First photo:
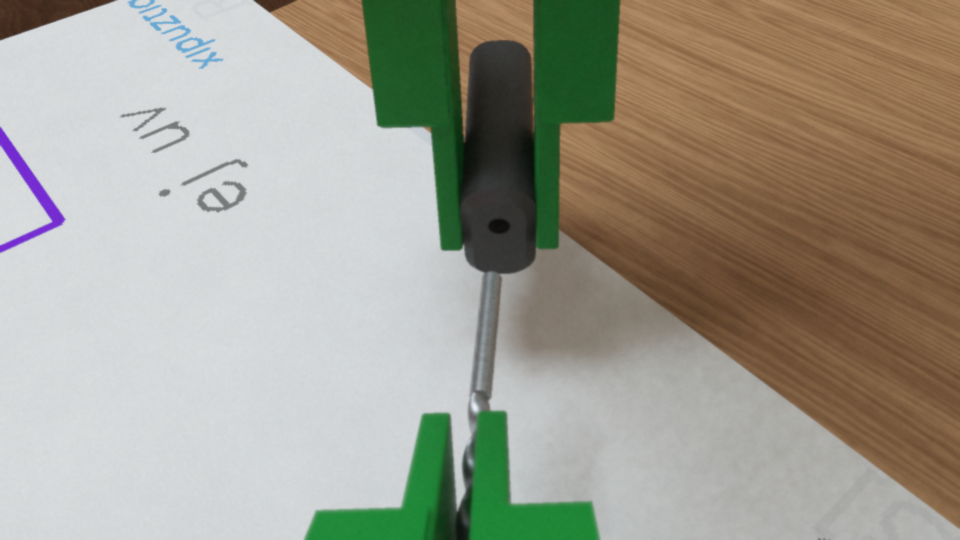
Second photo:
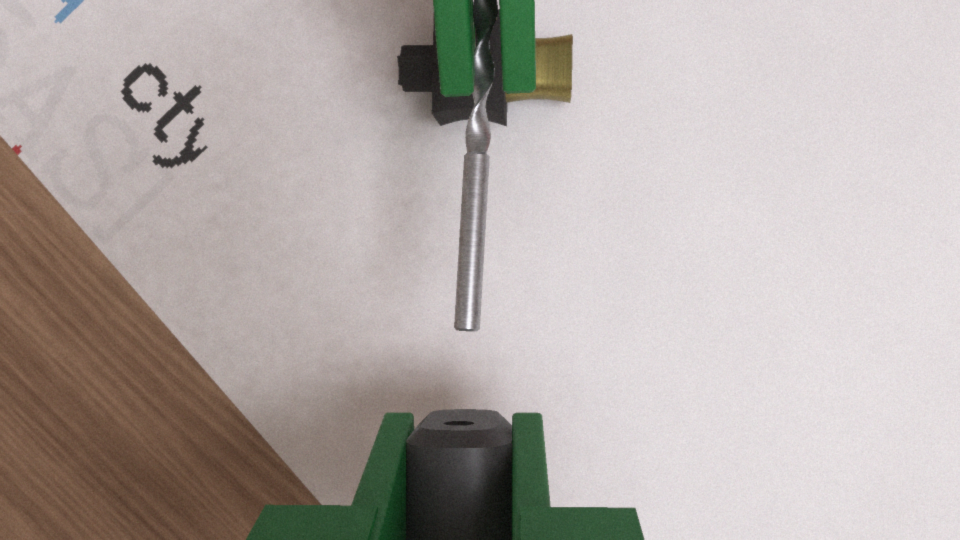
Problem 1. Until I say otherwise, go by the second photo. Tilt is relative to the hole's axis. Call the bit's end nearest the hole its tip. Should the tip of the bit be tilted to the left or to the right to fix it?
The tip should be tilted to the right.
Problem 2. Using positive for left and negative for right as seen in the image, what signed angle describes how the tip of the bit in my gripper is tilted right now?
4°
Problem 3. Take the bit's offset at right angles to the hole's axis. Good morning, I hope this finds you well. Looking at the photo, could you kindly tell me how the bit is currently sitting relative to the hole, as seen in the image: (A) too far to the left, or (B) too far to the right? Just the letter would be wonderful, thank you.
B
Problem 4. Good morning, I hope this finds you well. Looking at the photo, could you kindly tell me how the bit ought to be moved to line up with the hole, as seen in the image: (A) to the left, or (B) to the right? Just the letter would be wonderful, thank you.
A
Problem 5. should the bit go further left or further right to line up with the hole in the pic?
further left
